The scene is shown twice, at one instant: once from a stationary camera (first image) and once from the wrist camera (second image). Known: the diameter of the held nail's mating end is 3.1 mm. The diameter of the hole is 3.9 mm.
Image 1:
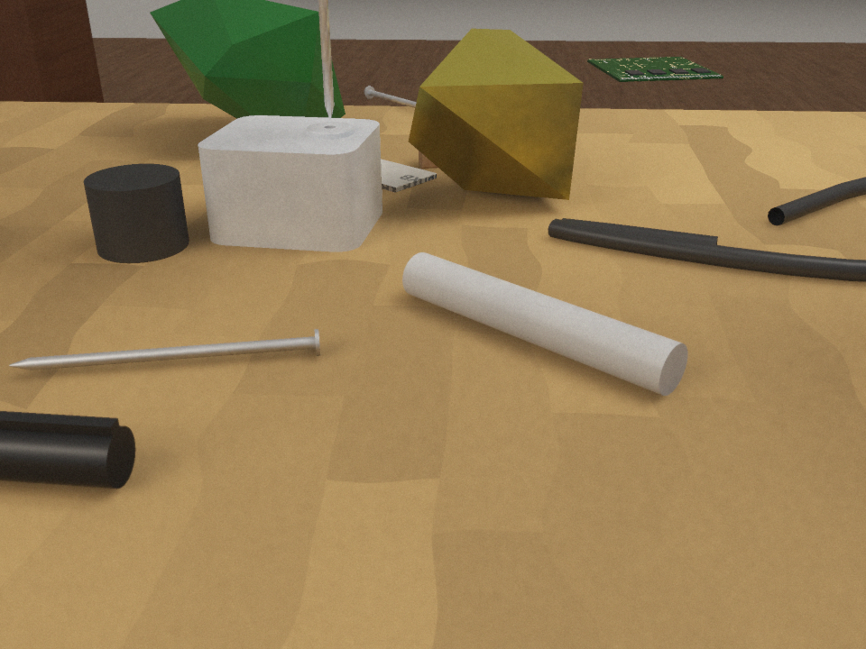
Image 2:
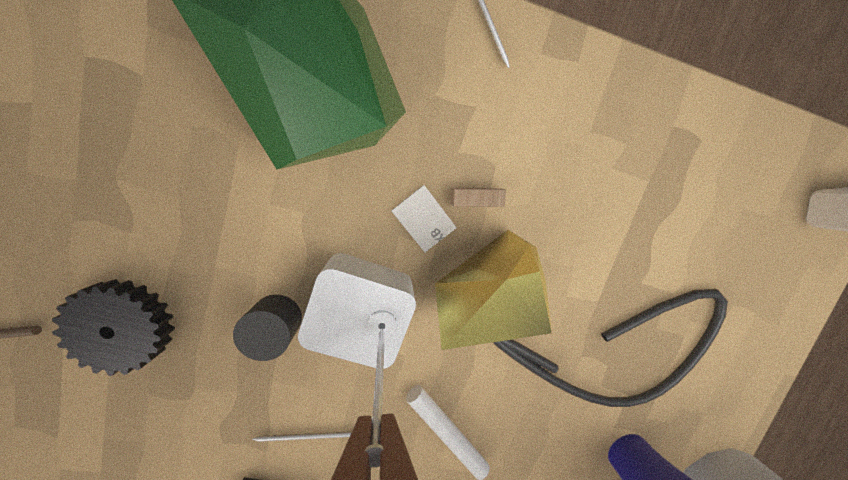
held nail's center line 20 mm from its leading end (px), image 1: (326, 56)
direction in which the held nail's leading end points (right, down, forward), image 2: [-0.10, -0.21, 0.97]

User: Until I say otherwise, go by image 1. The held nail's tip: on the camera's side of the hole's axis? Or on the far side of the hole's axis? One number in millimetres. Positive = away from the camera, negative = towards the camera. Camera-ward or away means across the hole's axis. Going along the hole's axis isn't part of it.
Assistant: -0.1

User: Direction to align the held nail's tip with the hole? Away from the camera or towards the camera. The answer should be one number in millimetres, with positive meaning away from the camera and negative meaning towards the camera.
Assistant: +0.1
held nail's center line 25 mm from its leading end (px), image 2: (380, 357)
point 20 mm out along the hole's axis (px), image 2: (380, 347)
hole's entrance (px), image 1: (330, 127)
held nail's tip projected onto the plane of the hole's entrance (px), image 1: (330, 127)
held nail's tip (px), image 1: (330, 119)
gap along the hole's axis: 2.6 mm
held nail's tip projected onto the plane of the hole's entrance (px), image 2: (382, 326)
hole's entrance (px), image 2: (381, 326)
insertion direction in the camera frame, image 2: [-0.10, -0.21, 0.97]
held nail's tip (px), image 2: (382, 328)

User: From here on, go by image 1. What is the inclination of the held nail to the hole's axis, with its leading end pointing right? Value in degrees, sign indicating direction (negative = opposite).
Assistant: 0.0
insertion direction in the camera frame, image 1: [0.01, 0.89, 0.45]
